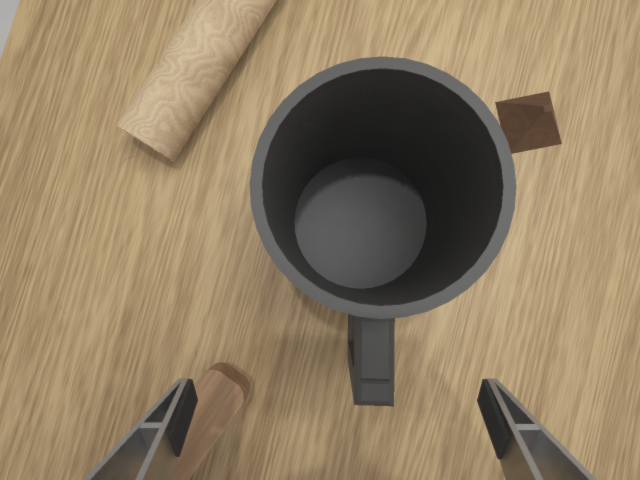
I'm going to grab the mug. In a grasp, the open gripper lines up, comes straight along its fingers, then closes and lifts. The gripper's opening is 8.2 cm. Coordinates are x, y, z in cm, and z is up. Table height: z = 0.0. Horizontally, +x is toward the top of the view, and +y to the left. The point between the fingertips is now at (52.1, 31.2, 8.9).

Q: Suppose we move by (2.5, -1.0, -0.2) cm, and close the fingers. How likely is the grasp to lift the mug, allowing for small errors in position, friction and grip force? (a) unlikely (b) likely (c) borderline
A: c

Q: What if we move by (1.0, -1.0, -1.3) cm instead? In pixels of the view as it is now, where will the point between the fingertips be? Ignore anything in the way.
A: (368, 345)

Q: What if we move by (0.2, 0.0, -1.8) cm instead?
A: (335, 368)
